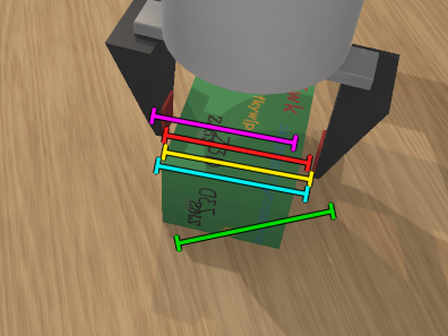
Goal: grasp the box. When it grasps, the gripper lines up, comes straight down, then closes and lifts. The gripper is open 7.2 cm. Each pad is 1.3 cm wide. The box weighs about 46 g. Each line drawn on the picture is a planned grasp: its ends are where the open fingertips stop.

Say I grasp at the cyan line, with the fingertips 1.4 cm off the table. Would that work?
Yes
